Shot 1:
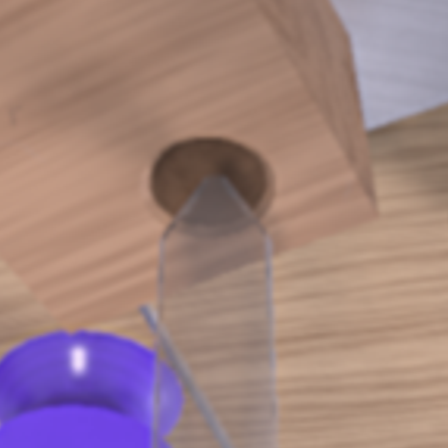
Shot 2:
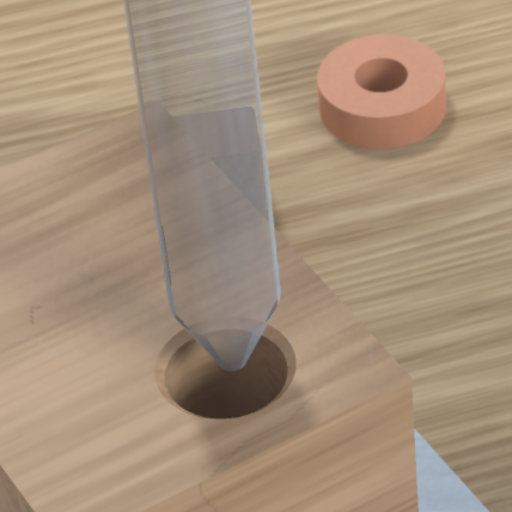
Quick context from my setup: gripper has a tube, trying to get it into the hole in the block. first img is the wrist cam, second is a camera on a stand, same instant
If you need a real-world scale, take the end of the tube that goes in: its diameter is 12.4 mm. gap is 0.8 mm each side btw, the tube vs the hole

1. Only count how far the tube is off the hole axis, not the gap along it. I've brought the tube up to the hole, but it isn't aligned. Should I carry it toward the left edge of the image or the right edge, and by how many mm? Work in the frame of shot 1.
The left edge, 0.9 mm

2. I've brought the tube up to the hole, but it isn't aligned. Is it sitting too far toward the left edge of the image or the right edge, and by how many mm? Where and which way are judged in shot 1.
The right edge, 0.9 mm

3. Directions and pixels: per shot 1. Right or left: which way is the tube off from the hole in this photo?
It's off to the right.

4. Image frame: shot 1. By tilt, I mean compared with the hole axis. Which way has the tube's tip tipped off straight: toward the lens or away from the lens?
Toward the lens, by 4°.

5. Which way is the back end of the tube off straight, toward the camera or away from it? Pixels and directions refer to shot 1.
Away from the camera, by 4°.

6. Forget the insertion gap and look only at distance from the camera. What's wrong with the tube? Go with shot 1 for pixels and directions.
Too close to the camera.

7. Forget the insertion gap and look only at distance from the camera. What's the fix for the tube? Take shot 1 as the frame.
Move it away from the camera.
